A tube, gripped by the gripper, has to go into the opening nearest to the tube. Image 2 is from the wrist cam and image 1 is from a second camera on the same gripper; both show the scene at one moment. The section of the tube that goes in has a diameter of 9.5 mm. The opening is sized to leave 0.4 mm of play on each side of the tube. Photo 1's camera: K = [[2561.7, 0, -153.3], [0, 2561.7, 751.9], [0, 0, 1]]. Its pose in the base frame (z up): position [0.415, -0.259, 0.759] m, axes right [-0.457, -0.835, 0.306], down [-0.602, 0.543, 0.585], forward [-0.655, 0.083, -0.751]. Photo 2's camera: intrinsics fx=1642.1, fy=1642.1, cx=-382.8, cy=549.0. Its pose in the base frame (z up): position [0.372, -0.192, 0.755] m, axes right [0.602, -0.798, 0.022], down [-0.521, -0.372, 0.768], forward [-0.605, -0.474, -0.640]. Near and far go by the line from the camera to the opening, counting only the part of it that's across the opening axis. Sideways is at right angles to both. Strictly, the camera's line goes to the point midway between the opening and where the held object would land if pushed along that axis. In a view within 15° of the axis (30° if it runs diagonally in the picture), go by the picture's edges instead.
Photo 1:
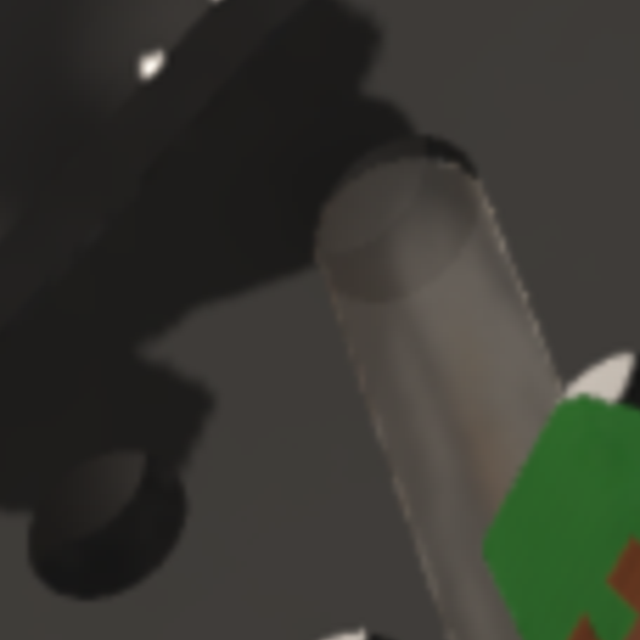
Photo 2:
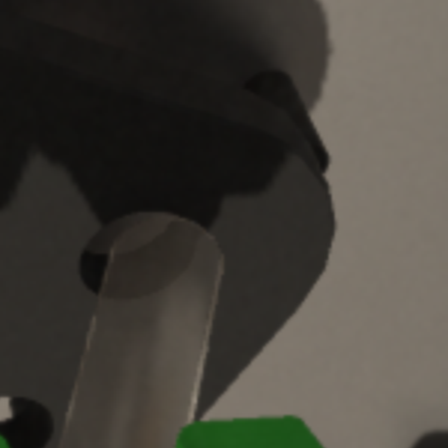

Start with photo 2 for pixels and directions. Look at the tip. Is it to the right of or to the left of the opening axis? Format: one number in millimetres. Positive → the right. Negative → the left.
2.4
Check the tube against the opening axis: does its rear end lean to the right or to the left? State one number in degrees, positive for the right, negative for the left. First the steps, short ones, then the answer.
Tip at (167, 255)
20 mm back along its center line: (130, 413)
If it were straight, that would be at (226, 421)
The difference has a component of 88.0 px to the left
At about 13.35 px/mm, that's 88.0 / 13.35 = 6.6 mm
Its rear end leans asin(6.6 / 20) = 19° that way, so its tip points to the right
=> -19
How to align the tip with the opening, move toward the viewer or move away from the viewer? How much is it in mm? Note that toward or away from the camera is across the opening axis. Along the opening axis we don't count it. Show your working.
Photo 2: tip at (167, 255), opening at (136, 256)
Photo 1: tip at (396, 215), opening at (398, 220)
Let g be the gap along the axis, d the offset away from photo 2's camera, and s the offset to the right in photo 2
s ≈ 2.4 mm
In photo 2 it looks 0.8 mm out along the axis: 0.69 g + 0.72 d - 0.01 s = 0.8
In photo 1 it looks -0.1 mm across the axis (down is positive): -0.72 d - 0.69 s = -0.1
Solving: g = 3.4 mm, d = -2.2 mm
=> Away, 2.2 mm
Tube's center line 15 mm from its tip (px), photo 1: (474, 426)
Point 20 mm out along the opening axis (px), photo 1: (583, 390)
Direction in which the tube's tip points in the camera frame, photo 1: [-0.16, -0.84, 0.52]
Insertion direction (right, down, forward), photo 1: [-0.31, -0.58, 0.75]
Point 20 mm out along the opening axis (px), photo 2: (191, 416)
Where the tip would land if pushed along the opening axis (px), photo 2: (157, 230)
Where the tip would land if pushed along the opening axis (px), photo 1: (366, 188)
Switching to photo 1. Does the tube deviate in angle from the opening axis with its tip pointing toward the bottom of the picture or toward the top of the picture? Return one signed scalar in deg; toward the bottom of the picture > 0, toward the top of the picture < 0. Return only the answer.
-20
